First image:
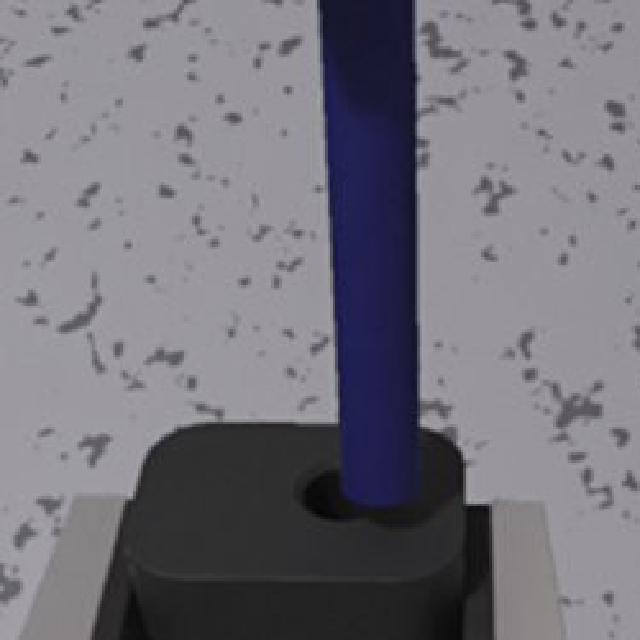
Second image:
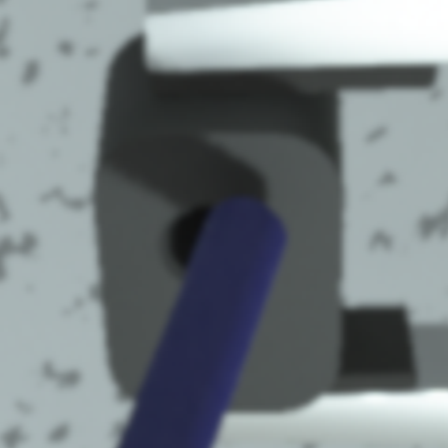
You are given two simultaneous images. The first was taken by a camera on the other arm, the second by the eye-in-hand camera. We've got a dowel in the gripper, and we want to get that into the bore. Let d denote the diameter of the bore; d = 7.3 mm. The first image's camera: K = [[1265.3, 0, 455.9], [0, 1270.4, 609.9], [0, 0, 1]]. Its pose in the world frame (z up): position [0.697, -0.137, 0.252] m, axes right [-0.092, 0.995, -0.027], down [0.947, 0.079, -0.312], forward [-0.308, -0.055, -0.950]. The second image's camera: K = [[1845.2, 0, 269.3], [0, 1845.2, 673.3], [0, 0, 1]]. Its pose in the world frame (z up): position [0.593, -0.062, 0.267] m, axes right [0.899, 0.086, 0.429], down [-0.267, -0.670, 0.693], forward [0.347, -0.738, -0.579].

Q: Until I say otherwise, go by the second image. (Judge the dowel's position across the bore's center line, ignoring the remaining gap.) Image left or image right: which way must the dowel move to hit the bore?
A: Image left
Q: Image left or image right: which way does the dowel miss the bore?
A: Image right
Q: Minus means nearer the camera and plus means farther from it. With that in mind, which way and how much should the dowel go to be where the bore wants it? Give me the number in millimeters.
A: +4 mm
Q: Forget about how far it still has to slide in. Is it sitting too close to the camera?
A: Yes
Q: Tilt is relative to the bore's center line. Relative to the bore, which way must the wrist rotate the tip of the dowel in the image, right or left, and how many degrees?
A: Left, 12 degrees
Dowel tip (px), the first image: [381, 485]
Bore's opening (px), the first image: [343, 488]
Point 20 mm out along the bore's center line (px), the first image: [330, 293]
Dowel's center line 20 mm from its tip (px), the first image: [374, 255]
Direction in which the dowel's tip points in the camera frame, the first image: [-0.01, 0.83, 0.56]
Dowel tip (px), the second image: [247, 233]
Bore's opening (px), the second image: [209, 247]
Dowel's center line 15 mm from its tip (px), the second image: [204, 344]
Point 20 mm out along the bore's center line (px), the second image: [202, 397]
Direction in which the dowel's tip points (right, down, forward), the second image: [0.21, -0.73, 0.65]
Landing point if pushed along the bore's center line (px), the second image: [247, 210]
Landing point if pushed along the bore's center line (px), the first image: [382, 514]
